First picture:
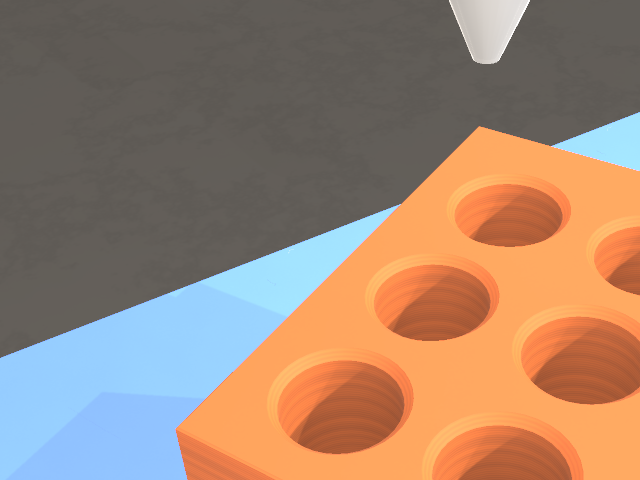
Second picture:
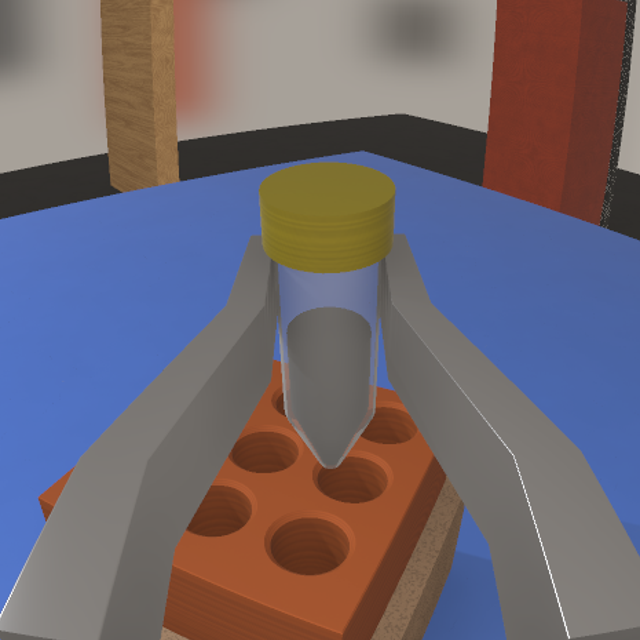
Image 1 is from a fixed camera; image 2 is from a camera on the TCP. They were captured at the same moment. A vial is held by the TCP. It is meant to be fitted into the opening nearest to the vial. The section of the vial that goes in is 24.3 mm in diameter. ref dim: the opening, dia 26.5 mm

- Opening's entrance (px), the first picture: (508, 208)
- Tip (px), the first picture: (486, 58)
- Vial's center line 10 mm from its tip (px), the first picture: (488, 17)
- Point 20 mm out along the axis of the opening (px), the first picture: (509, 140)
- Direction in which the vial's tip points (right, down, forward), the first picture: [0.03, 0.86, 0.52]
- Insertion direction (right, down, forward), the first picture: [0.08, 0.78, 0.61]
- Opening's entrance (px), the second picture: (310, 541)
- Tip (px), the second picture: (330, 461)
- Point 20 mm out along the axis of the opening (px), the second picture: (310, 498)
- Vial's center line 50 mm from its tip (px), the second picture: (328, 319)
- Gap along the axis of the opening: 39 mm
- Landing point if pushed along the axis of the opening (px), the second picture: (328, 551)
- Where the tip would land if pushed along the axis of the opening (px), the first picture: (485, 197)

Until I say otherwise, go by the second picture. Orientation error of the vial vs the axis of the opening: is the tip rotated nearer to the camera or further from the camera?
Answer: Further

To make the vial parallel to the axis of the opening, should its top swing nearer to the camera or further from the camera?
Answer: Further

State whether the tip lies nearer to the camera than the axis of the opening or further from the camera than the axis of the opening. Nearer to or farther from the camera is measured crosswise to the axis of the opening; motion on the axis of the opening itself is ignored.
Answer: Nearer

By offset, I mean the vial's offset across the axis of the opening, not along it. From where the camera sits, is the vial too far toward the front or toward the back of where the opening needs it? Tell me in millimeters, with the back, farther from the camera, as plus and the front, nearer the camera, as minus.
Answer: -4 mm

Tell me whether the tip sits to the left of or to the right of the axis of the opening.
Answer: Right

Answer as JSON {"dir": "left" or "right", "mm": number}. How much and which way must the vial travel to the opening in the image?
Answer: {"dir": "left", "mm": 6}

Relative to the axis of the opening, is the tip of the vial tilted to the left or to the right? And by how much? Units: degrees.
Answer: Right, 1.8°

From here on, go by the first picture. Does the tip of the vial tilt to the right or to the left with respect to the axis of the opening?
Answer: Left

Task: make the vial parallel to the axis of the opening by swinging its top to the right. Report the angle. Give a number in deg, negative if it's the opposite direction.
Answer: -2.2
